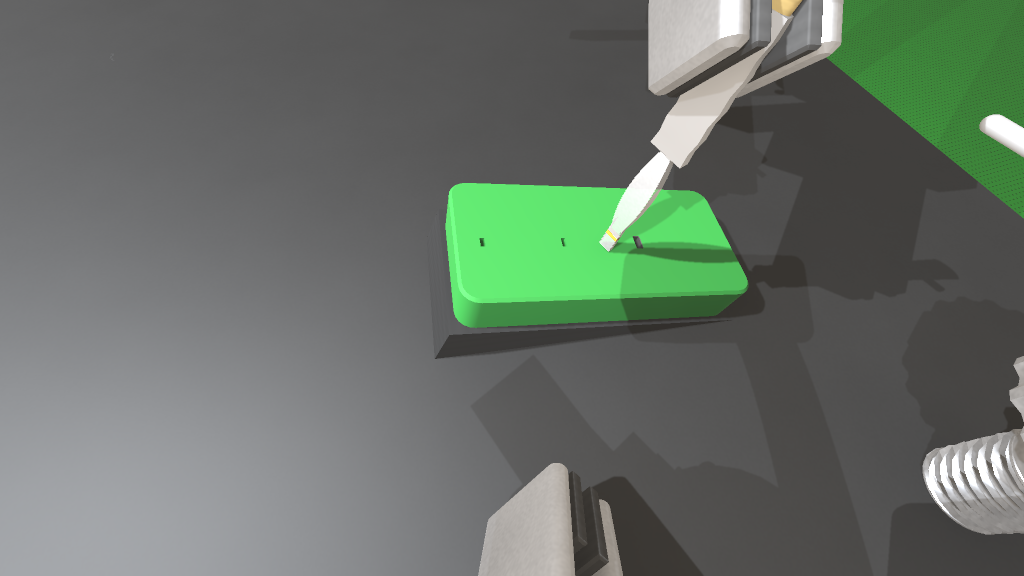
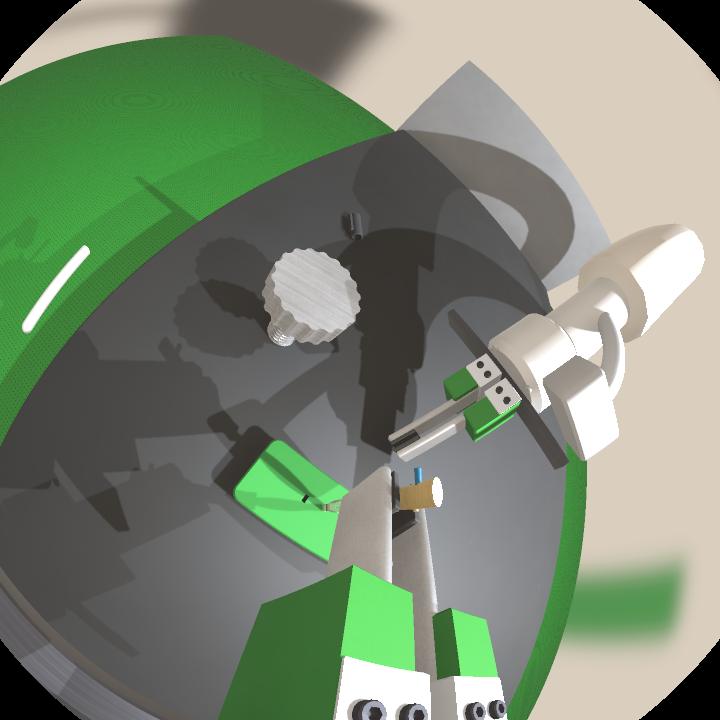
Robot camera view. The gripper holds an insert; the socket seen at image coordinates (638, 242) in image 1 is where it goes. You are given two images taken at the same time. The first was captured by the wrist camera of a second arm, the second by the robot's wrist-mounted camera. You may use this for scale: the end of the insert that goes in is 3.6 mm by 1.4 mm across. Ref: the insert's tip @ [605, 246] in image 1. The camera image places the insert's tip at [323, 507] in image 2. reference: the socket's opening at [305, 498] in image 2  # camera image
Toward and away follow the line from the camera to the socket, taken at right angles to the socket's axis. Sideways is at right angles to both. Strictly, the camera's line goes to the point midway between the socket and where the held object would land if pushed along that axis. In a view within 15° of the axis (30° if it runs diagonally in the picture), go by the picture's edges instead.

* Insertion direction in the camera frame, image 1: [-0.20, 0.53, 0.82]
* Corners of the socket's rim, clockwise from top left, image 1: [632, 236], [638, 236], [643, 247], [637, 247]
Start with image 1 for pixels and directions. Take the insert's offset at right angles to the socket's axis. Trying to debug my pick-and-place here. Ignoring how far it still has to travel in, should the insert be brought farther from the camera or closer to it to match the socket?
Farther
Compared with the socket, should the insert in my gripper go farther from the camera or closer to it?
It should go farther from the camera.
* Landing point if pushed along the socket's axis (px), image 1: [605, 246]
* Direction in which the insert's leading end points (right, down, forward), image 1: [-0.20, 0.48, 0.85]
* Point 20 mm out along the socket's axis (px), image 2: [317, 498]
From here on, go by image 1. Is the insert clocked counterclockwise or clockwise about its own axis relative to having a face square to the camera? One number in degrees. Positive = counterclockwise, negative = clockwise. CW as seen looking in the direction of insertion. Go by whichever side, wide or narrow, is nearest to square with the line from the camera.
-18
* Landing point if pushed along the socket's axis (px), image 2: [323, 507]
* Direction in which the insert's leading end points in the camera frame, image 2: [-0.47, 0.48, 0.74]
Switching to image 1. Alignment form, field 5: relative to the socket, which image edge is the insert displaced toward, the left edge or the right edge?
Left edge
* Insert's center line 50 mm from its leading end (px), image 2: [375, 502]
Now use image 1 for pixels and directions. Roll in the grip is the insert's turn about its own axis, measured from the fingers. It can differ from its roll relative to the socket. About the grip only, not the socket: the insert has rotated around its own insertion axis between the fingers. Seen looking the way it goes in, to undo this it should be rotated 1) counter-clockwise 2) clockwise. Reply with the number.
2
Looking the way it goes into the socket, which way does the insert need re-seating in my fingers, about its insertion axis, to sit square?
Clockwise
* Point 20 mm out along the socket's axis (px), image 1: [674, 190]
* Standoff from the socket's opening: 0.3 mm
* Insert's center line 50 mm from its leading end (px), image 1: [719, 78]
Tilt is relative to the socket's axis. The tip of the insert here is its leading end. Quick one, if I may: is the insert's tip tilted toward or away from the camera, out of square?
Away
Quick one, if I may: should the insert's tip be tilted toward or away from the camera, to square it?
Toward
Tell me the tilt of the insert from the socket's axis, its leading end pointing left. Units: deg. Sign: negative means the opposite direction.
2
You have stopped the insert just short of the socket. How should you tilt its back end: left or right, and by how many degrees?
Left, 2°
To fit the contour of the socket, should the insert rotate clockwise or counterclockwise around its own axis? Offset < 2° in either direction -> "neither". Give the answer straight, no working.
Clockwise
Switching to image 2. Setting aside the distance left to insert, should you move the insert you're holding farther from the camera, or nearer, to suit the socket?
Nearer
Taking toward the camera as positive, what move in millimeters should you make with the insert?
9.5 mm
